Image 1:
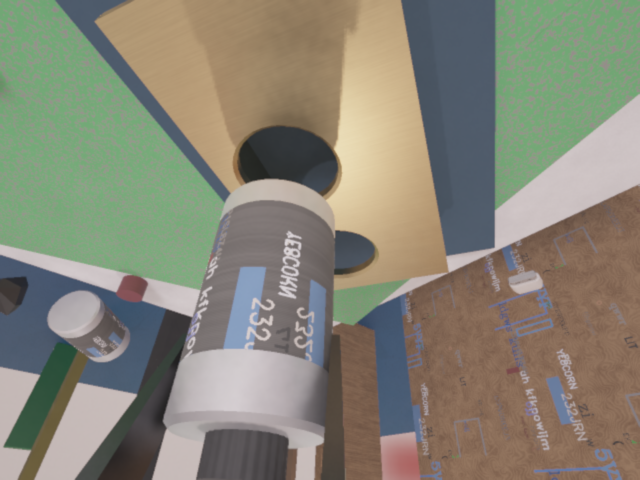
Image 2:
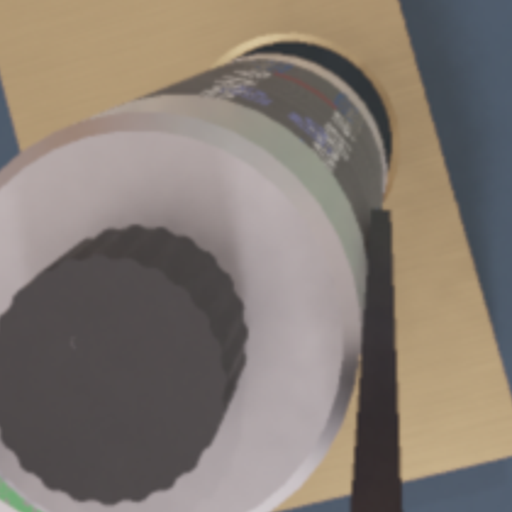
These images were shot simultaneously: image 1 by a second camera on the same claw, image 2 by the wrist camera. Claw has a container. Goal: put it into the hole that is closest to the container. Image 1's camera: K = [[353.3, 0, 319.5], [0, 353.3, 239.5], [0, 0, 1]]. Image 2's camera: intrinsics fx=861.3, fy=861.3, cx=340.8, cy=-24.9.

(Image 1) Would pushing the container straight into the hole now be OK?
Yes. It's lined up and straight, so guide it straight in.
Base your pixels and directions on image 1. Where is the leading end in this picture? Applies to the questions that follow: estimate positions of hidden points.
(280,217)
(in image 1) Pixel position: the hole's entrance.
(287,172)
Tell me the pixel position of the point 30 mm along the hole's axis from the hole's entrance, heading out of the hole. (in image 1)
(281,213)
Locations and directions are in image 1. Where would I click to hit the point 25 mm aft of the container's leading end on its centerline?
(273,260)
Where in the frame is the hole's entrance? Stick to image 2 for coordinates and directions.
(289,143)
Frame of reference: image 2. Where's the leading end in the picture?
(270,169)
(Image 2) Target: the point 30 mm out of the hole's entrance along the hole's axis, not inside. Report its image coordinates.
(270,167)
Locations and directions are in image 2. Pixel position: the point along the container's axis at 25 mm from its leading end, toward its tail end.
(249,196)
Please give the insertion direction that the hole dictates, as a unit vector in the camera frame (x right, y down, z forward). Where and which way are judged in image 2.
[0.09, 0.01, 1.00]
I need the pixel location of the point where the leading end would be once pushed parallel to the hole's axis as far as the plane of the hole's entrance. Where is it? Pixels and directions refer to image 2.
(291,143)
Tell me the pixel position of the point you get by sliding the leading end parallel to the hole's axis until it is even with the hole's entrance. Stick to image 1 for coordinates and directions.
(286,172)
